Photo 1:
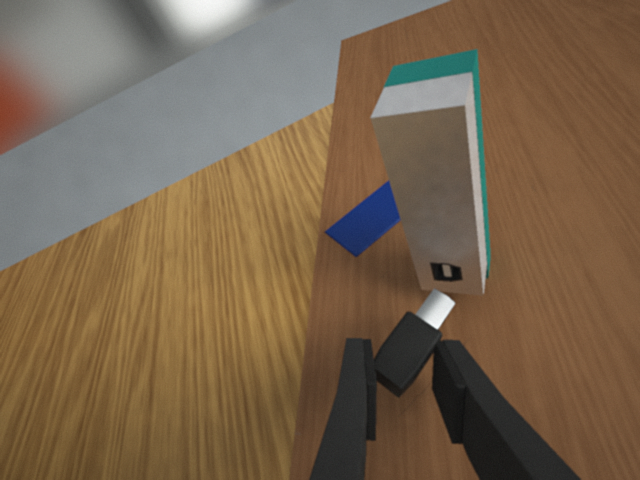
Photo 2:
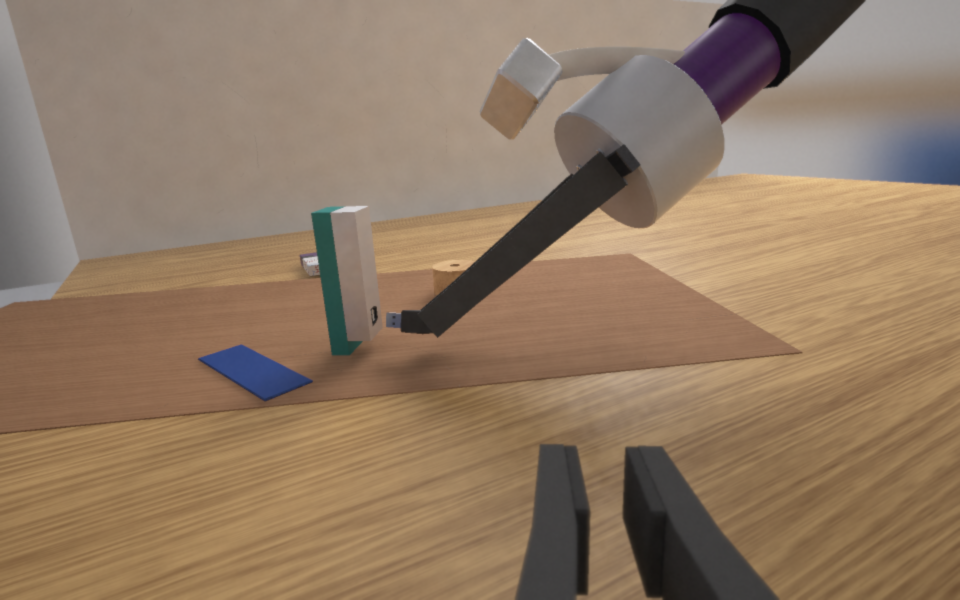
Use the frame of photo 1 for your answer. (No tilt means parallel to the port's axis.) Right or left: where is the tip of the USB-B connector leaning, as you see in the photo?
right
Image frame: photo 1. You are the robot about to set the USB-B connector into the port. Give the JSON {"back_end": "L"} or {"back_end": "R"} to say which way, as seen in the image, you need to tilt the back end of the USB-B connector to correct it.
{"back_end": "R"}
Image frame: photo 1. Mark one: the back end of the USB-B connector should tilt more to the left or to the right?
right
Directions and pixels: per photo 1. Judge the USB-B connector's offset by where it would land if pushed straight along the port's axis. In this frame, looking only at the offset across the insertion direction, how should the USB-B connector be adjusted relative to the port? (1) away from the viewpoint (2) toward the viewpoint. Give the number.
2
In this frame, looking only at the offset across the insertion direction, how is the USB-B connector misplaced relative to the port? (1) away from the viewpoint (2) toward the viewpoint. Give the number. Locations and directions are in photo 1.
1
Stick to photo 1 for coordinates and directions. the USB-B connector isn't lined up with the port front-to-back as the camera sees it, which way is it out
back, away from the camera
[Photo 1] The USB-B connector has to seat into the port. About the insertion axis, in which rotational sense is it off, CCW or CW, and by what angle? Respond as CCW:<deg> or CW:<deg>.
CW:18
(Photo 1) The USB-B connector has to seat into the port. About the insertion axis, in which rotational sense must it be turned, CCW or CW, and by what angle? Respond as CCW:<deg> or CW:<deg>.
CCW:18
